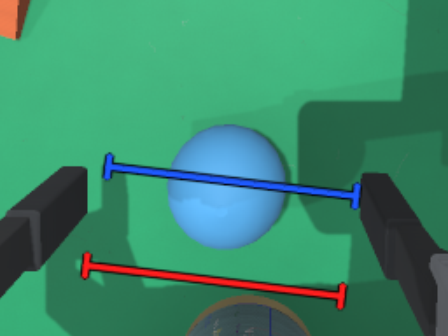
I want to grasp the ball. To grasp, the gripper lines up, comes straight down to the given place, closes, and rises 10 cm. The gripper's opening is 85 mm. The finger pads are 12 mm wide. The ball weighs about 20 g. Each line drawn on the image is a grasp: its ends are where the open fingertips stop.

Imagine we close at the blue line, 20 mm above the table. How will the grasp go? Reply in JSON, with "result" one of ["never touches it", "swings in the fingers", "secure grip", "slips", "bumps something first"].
{"result": "secure grip"}
